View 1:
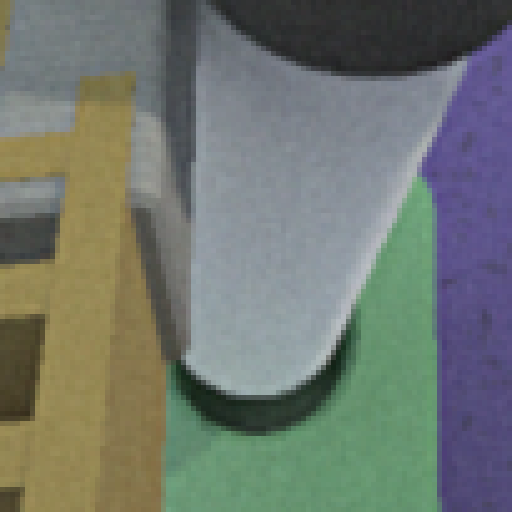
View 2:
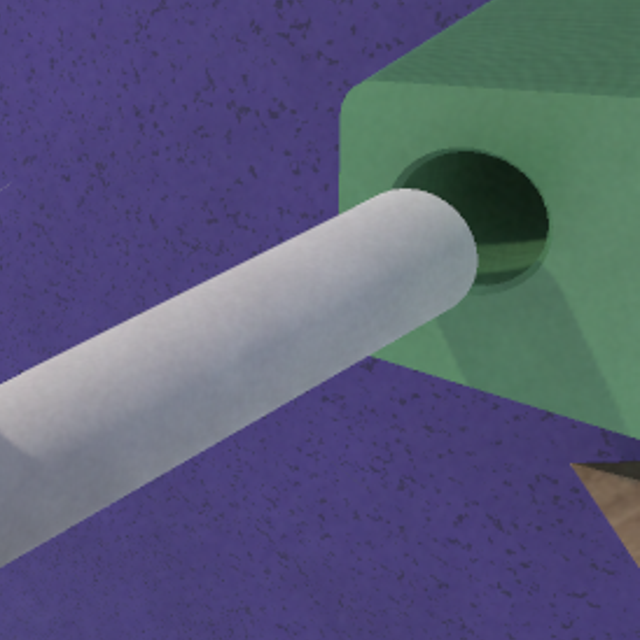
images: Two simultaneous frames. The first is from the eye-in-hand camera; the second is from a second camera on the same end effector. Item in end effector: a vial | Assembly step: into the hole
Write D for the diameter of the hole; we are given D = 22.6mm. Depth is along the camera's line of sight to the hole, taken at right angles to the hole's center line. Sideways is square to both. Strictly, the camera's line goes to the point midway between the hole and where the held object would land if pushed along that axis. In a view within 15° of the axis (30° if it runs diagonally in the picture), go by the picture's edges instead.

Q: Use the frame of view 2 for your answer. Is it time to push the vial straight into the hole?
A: Not yet. Swing the vial's back end 6° toward the bottom of the picture, pivoting on its tip. Move the vial 1 mm toward the bottom of the picture and 1 mm toward the viewer. Then slide it straight in.
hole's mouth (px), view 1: (257, 332)
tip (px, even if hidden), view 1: (254, 304)
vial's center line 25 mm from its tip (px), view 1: (270, 243)
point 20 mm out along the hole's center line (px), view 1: (252, 302)
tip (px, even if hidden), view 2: (413, 251)
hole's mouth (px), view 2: (463, 224)
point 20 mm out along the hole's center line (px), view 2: (382, 284)
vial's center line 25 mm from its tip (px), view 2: (298, 313)
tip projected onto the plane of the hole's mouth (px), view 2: (453, 222)
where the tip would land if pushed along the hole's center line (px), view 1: (257, 319)
